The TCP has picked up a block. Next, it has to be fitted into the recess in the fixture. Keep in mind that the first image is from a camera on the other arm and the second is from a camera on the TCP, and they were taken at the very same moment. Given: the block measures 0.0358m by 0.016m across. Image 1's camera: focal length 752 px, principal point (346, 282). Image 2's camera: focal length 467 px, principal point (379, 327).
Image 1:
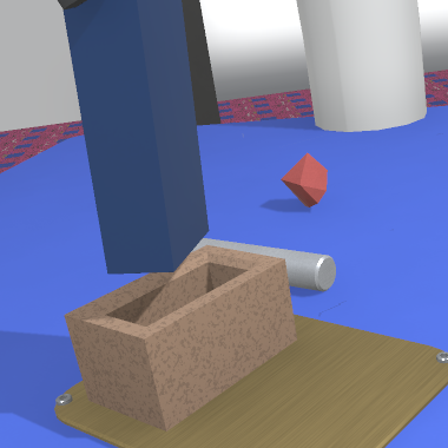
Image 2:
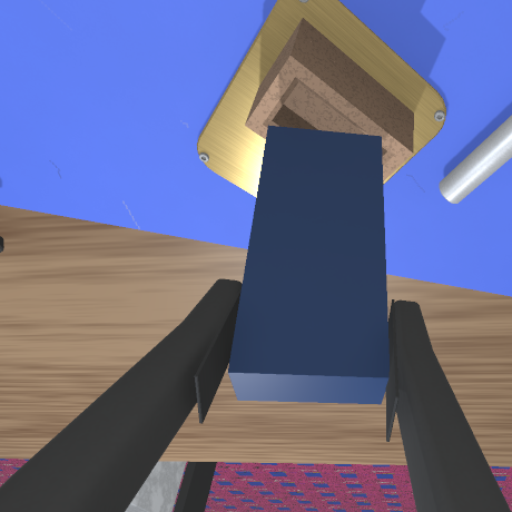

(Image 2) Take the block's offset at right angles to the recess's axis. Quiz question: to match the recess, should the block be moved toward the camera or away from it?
Away from it
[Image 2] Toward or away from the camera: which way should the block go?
Away from the camera
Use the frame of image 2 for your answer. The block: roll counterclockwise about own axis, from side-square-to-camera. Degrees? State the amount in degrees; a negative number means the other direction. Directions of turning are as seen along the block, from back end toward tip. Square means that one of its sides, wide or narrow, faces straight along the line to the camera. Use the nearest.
1
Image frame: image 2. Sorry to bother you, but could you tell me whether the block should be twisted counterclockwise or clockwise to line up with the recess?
Clockwise
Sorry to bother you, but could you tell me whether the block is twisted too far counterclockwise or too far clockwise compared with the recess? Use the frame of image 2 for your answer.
Counterclockwise
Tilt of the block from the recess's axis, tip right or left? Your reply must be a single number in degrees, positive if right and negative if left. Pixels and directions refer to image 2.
-5
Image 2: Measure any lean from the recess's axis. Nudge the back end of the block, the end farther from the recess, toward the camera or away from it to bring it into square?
Toward the camera
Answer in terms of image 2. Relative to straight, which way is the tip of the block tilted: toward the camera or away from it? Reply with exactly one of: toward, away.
toward
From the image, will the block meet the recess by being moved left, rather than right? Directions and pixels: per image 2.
No
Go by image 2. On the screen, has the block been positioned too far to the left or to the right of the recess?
It has been positioned too far to the left.
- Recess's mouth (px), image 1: (179, 285)
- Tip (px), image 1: (162, 250)
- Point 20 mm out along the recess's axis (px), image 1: (164, 213)
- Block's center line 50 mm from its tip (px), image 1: (133, 47)
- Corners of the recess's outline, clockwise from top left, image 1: (101, 308), (206, 255), (251, 264), (147, 321)
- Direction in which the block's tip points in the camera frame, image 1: [0.05, 0.94, 0.33]
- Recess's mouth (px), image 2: (330, 139)
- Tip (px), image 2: (325, 151)
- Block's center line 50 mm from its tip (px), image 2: (317, 271)
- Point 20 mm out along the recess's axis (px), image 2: (323, 176)
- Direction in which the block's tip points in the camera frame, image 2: [-0.02, -0.86, 0.52]
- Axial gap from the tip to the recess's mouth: 10 mm
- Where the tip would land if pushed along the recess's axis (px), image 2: (328, 133)
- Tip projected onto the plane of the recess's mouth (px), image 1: (170, 287)
